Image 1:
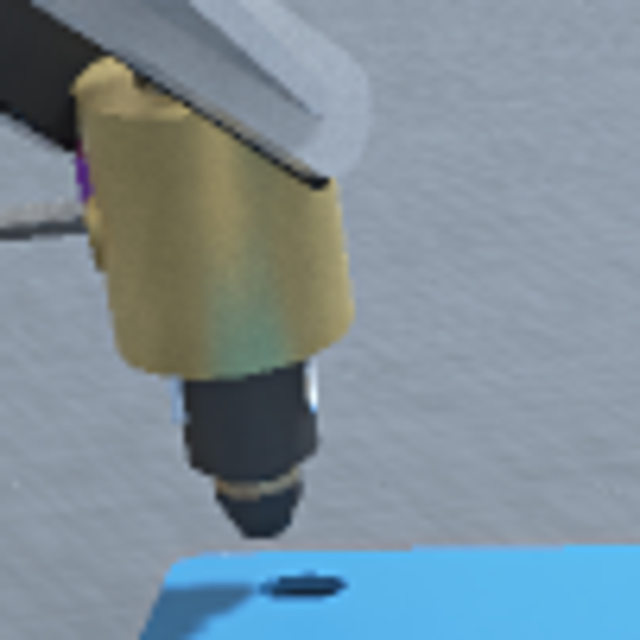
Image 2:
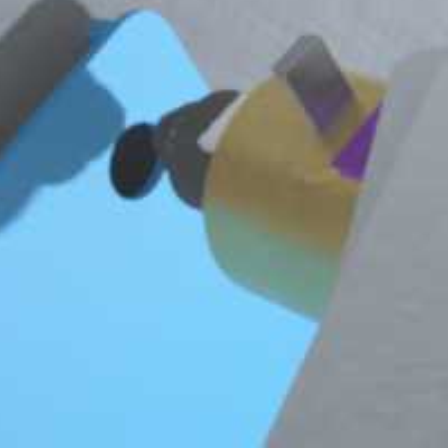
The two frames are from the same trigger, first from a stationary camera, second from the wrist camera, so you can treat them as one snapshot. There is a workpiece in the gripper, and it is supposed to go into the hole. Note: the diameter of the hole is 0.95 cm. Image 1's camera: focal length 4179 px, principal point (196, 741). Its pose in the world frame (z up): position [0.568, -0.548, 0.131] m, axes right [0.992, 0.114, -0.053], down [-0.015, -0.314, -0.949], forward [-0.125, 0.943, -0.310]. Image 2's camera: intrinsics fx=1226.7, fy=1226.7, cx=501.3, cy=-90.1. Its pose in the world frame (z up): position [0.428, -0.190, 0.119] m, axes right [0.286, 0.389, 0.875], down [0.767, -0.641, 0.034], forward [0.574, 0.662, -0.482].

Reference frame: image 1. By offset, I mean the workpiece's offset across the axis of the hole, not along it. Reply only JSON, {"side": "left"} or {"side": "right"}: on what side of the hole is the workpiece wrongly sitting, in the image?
{"side": "left"}
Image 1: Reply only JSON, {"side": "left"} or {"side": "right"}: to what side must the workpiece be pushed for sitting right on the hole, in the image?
{"side": "right"}
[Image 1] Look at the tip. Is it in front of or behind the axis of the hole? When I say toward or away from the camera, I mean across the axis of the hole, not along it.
behind
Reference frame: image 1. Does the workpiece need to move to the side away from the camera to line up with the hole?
No
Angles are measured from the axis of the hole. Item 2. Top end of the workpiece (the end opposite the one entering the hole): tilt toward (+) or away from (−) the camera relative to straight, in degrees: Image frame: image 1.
10°
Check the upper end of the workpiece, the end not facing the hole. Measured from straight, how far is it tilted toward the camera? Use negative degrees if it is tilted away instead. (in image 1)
10°
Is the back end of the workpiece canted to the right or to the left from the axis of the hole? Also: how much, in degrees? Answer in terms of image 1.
left, 5°
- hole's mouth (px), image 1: (302, 587)
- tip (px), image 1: (264, 528)
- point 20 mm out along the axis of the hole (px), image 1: (293, 402)
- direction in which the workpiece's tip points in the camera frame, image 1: [0.14, 0.87, 0.47]
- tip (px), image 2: (171, 132)
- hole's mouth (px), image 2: (138, 160)
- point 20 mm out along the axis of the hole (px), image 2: (268, 184)
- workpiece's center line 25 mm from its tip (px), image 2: (312, 183)
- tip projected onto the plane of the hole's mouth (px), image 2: (134, 126)
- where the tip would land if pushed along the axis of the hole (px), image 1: (267, 582)
